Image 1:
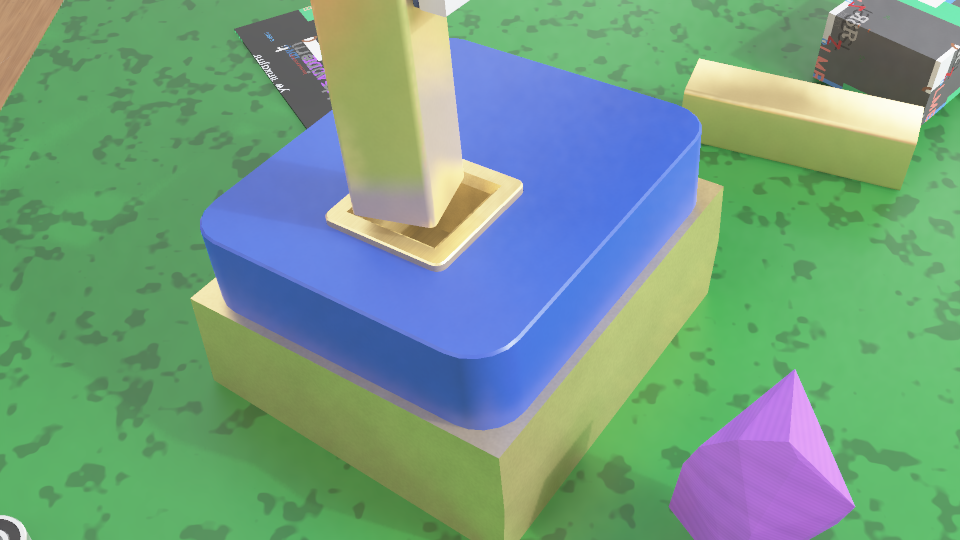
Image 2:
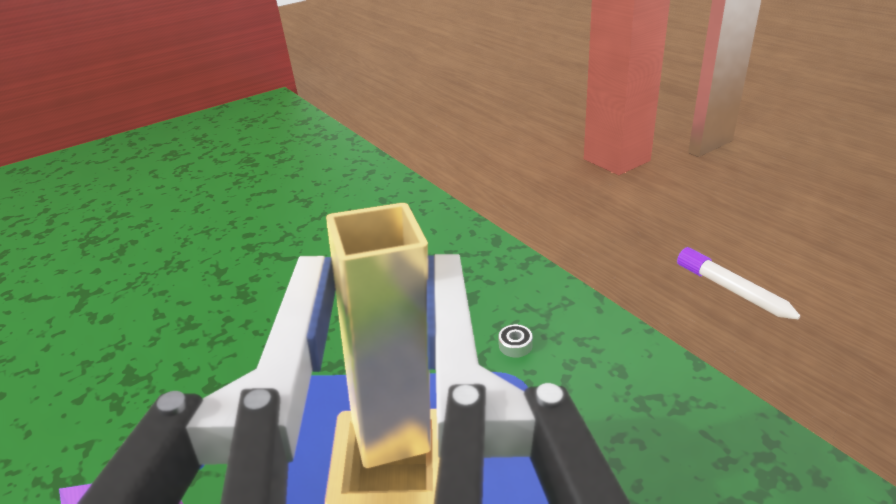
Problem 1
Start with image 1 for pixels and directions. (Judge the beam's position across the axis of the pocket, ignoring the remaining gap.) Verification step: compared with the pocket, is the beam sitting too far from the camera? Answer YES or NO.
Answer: NO
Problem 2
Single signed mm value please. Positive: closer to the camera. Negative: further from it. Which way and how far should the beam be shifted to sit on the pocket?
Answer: -2.8
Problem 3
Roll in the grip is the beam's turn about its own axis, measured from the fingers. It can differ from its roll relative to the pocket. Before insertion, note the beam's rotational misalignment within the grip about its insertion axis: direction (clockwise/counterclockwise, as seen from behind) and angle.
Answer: Counterclockwise, 16°
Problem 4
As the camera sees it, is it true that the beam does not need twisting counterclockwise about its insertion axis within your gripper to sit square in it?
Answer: Yes
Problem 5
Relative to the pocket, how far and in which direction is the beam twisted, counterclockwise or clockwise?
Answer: It's twisted 16° counterclockwise.
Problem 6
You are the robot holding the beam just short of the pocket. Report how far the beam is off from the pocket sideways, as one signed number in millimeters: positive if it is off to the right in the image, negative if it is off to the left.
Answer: -3.2 mm
